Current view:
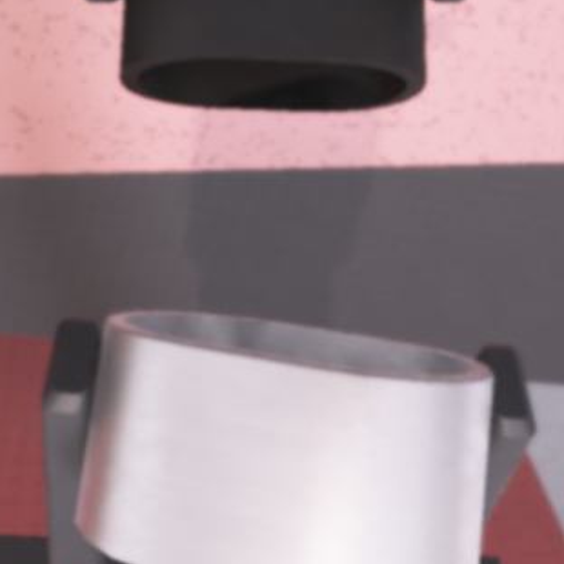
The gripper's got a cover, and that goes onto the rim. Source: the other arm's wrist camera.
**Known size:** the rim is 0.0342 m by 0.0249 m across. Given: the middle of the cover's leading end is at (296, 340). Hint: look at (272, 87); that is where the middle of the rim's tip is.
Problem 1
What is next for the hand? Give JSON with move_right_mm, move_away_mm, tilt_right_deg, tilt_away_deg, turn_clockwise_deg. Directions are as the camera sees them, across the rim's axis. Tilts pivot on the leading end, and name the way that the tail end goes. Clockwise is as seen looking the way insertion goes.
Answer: {"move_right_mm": -2.9, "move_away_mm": 3.3, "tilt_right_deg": 6, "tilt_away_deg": -3, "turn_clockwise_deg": 23}

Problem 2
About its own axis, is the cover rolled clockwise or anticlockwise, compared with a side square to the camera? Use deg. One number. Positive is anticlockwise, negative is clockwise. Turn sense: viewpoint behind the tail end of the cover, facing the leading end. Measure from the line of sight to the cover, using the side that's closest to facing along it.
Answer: 15.7

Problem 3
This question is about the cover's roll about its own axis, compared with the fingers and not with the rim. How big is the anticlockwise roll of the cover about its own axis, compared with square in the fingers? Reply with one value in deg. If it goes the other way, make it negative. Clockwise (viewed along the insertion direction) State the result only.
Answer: 22.5

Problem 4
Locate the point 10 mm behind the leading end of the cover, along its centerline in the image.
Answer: (284, 442)

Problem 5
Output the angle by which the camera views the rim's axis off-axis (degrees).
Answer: 75.7°

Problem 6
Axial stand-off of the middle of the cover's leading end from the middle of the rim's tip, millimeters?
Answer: 27.4 mm

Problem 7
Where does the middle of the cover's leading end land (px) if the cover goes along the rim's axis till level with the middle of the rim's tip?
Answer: (298, 80)
